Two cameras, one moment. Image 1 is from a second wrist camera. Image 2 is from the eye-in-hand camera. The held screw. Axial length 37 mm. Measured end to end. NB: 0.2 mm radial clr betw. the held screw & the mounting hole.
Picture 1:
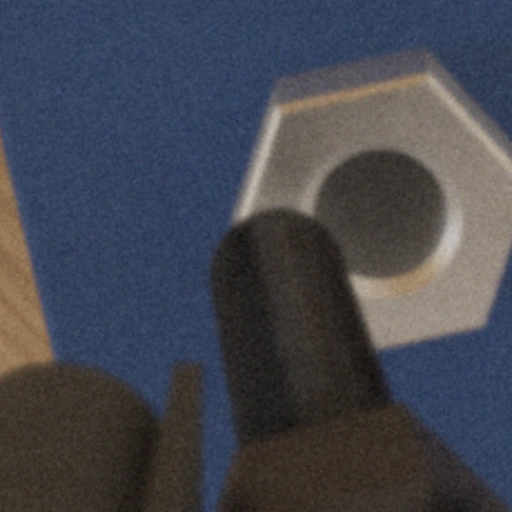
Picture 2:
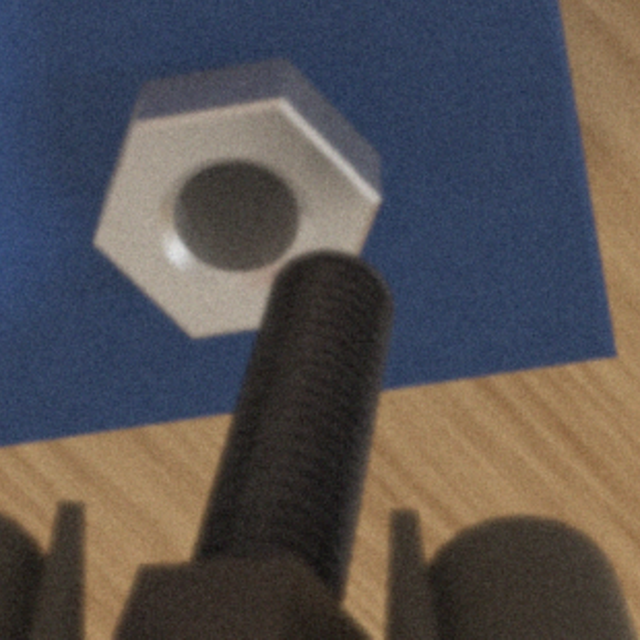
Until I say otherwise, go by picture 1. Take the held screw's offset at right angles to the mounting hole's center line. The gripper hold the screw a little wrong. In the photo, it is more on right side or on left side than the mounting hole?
Left side
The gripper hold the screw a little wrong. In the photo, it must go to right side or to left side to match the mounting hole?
Right side
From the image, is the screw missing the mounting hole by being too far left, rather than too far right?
Yes
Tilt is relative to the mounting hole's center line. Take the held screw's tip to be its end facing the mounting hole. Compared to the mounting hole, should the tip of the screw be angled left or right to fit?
Right.
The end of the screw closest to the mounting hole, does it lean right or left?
It leans left.
